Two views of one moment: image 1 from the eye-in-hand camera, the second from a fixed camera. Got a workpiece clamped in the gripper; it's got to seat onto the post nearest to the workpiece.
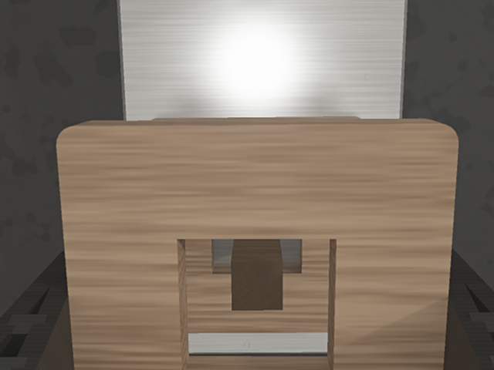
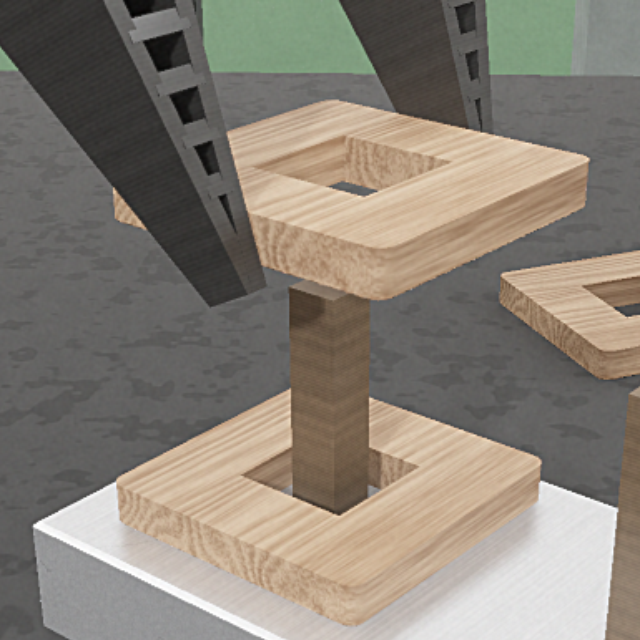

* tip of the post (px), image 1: [257, 286]
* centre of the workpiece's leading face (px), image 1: [257, 291]
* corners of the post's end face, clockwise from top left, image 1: [230, 262], [283, 261], [282, 310], [231, 310]
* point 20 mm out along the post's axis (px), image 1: [257, 345]
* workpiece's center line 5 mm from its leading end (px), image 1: [257, 306]
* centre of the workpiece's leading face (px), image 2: [352, 212]
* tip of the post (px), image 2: [329, 285]
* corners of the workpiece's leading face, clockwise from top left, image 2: [107, 219], [329, 141], [591, 205], [381, 304]
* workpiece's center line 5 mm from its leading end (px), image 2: [352, 178]
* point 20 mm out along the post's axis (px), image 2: [328, 154]
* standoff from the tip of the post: 12 mm
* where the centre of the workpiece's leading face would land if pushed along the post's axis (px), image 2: [352, 292]
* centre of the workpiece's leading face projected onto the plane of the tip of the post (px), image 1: [257, 261]

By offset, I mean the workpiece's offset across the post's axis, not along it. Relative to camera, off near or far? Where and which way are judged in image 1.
Near

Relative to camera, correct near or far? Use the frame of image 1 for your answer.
Far

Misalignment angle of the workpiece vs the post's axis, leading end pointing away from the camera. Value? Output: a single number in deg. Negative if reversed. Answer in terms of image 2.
0
